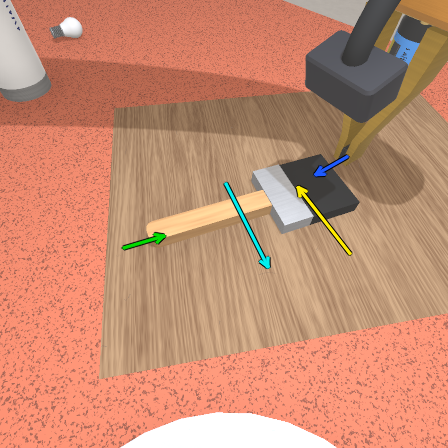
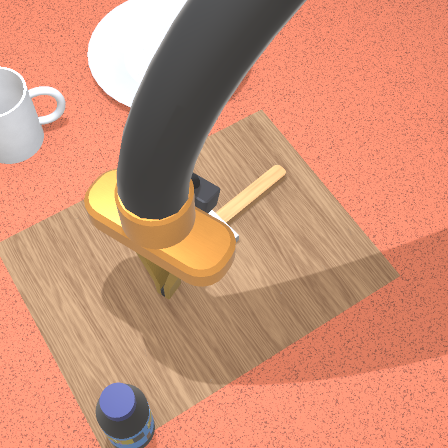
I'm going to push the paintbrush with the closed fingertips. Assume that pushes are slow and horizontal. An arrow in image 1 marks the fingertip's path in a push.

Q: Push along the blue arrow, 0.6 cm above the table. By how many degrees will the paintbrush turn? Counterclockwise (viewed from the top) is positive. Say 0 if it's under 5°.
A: 0

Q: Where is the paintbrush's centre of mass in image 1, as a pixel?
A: [272, 199]
